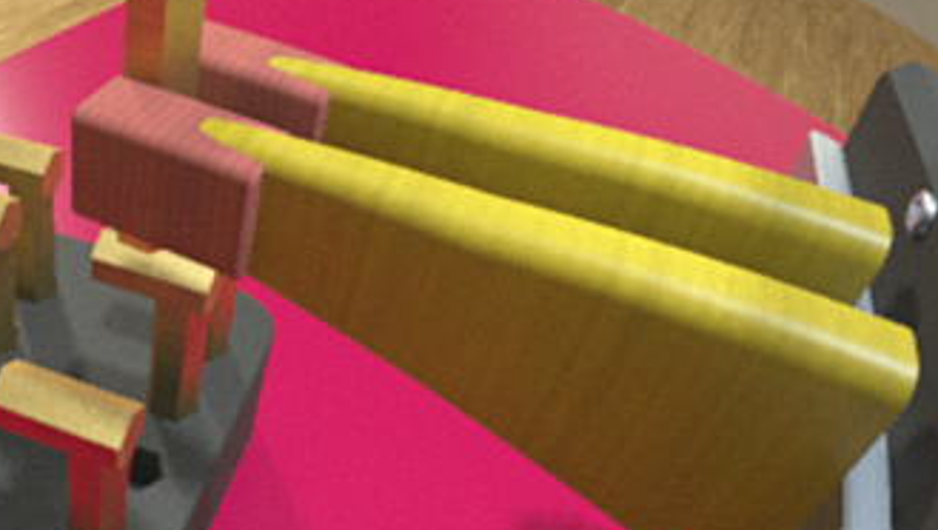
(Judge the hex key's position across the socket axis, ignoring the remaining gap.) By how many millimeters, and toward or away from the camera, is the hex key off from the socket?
1.0 mm away from the camera.
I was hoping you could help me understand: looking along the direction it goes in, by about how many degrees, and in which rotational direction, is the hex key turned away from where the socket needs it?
7.4° clockwise
